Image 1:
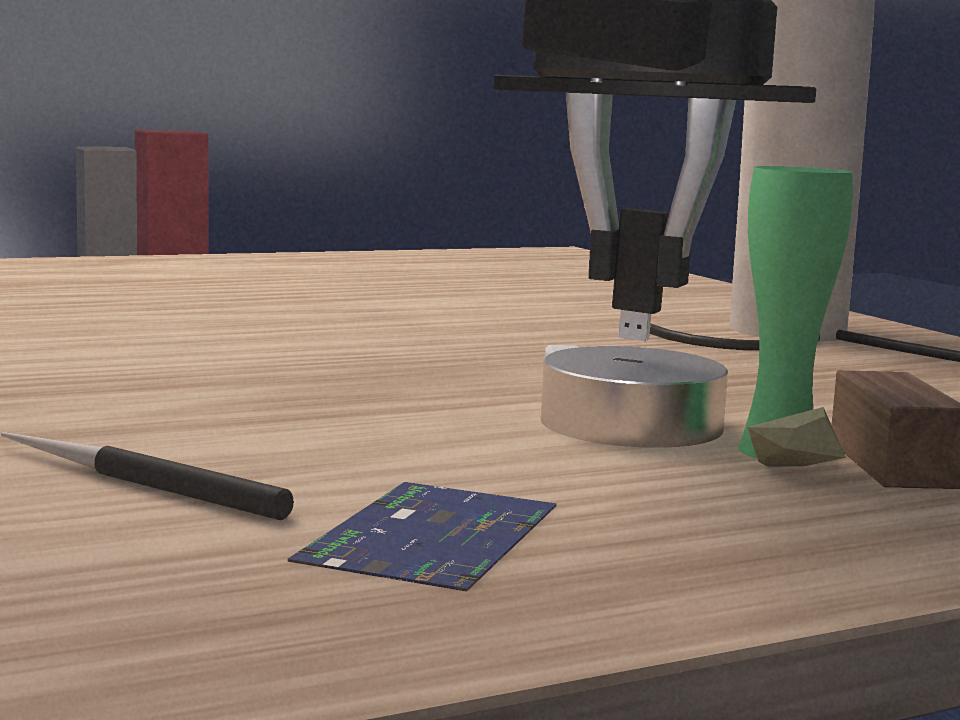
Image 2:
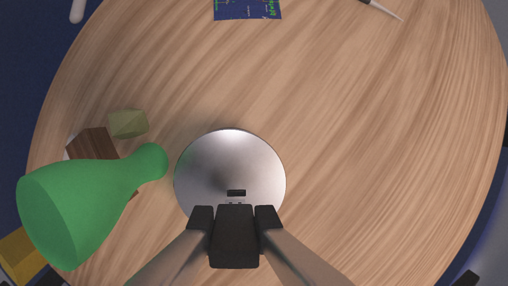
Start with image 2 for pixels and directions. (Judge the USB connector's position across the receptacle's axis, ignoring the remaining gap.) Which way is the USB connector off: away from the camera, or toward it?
away
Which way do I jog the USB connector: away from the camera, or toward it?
toward
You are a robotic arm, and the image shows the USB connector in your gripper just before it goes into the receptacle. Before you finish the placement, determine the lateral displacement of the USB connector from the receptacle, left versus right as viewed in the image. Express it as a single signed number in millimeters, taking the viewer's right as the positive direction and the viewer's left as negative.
-0.9 mm
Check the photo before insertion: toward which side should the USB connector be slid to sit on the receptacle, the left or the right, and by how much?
The right, 0.9 mm
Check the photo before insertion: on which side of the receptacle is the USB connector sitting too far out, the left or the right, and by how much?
The left, 0.9 mm
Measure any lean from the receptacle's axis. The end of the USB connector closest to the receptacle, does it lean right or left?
It leans right.
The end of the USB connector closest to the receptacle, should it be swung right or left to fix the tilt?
It should be swung left.
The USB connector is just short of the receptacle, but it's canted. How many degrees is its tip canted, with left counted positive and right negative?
-2°
